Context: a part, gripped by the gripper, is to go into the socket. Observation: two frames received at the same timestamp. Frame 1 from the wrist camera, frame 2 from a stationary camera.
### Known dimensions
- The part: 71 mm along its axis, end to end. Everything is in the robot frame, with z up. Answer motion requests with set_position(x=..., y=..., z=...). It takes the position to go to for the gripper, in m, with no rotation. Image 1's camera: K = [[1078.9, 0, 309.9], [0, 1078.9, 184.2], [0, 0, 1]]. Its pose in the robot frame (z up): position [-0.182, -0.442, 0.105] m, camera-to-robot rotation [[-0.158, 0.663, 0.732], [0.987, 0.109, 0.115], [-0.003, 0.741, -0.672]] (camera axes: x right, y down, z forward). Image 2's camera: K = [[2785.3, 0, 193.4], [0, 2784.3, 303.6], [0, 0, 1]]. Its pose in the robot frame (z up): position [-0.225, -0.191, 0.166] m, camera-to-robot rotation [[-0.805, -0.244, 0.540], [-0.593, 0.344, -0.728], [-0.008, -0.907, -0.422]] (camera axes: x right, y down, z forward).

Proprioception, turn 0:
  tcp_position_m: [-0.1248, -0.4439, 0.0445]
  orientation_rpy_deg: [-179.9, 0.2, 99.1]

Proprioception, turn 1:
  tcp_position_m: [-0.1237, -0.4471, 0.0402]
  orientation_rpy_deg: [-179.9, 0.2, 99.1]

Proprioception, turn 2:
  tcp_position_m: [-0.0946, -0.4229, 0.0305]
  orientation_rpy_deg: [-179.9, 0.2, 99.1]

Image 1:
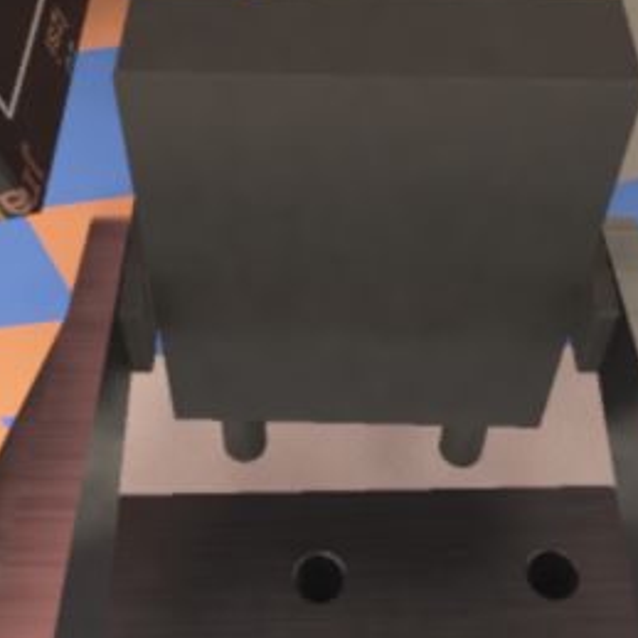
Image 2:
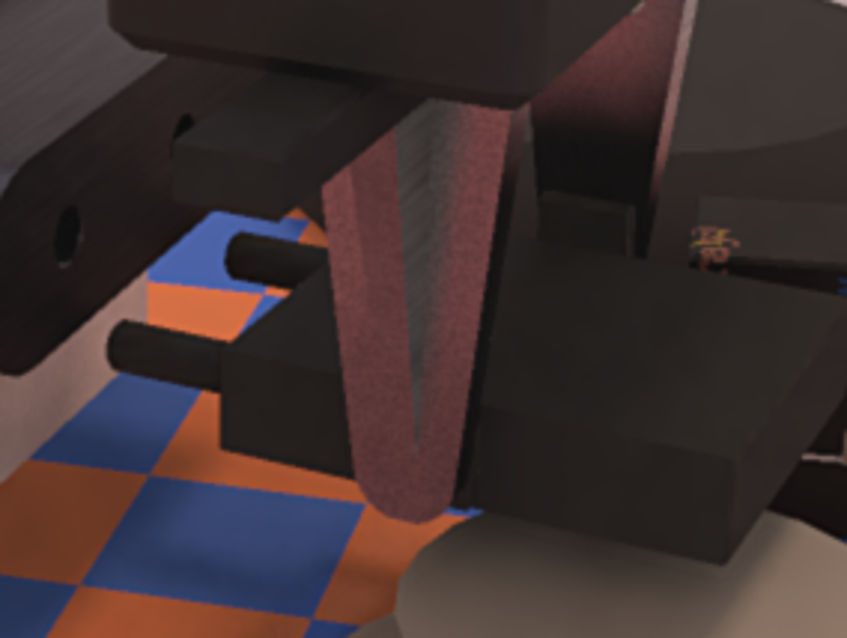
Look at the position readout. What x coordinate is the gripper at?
-0.0946
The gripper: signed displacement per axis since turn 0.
[0.0302, 0.0210, -0.0140]
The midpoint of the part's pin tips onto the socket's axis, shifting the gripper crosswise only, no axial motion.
set_position(x=-0.0966, y=-0.4134, z=0.0474)
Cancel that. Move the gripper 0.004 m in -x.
set_position(x=-0.0986, y=-0.4229, z=0.0305)
